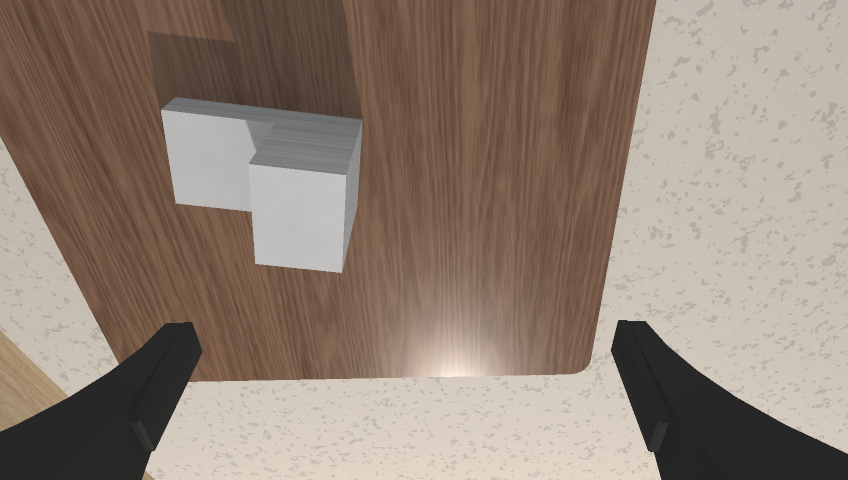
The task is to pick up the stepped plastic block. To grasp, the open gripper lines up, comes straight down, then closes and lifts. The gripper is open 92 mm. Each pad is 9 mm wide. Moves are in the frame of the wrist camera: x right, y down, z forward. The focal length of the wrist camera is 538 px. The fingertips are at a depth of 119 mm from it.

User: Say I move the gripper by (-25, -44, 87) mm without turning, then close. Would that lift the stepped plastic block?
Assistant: Yes.

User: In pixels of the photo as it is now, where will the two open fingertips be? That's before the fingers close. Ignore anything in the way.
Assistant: (227, 182) and (466, 179)
